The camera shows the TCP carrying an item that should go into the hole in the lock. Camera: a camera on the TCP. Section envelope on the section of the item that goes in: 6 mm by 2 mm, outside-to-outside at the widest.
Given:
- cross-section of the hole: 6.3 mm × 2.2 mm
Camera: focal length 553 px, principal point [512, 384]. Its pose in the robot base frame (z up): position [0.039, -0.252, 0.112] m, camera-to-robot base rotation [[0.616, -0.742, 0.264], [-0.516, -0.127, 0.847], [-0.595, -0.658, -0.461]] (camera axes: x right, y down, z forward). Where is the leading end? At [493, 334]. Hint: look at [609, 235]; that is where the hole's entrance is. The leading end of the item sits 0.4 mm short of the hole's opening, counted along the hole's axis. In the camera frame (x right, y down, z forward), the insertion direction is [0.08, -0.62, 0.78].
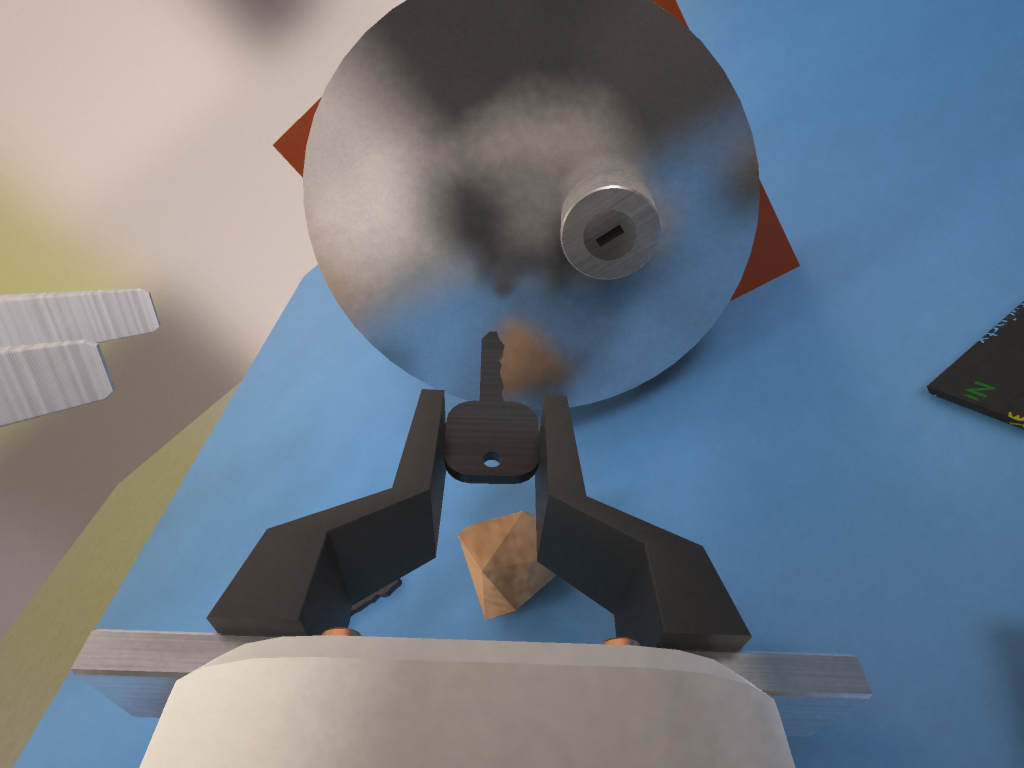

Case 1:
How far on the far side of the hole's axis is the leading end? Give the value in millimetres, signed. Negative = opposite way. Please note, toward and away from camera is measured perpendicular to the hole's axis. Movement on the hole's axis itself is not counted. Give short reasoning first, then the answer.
Leading end at [493, 334], hole at [609, 235]
Gap along the axis ≈ 0.4 mm
Pushed straight in, it lands at [493, 333]
Its miss has a component of 103.5 px farther from the camera
Scale that way ≈ 3.63 px/mm
Offset = 103.5 / 3.63 = 28.5 mm
Answer: 28.5
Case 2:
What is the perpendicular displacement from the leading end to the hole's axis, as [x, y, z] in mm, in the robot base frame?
[26.9, -27.7, 6.2]
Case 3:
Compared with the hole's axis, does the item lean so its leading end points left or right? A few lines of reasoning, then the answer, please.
Leading end at [493, 334]
30 mm back along its center line: [492, 422]
If it were straight, that would be at [478, 409]
The difference has a component of 13.3 px right
At about 4.48 px/mm, that's 13.3 / 4.48 = 3.0 mm
Its tail end leans asin(3.0 / 30) = 6° that way, so its leading end points left
Answer: Left
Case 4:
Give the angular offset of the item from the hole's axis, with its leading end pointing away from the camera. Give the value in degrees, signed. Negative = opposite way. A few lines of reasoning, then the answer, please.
If it were straight, the item would be seen about 34° from end-on
It's seen about 41° from end-on
Its tail end leans 41 - 34 = 7° farther from the camera, so its leading end points closer to the camera
Answer: -7
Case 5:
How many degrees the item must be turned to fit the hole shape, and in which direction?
40° counterclockwise
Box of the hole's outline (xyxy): [595, 224, 624, 246]
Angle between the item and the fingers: 3°
